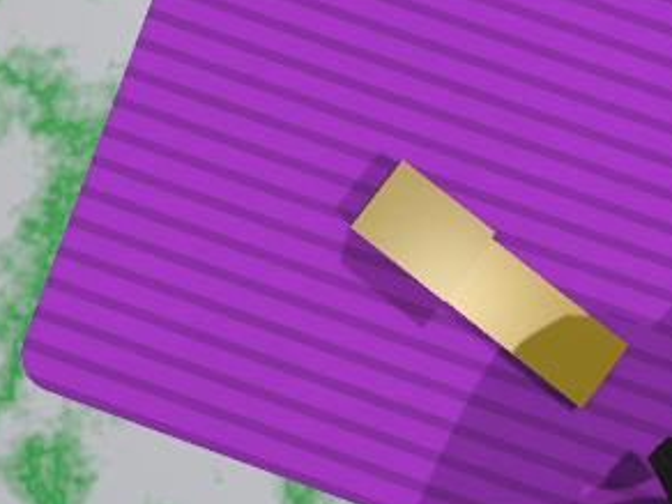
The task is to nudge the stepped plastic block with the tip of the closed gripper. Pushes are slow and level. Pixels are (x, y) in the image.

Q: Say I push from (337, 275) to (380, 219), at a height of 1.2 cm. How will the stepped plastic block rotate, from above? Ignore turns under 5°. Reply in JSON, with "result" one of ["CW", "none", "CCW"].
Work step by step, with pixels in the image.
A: In the image, it goes mostly up.
The center of mass is at (453, 256).
The push's line passes left of the center of mass.
Pushing up, left of the center of mass, turns it clockwise.
Answer: {"result": "CW"}
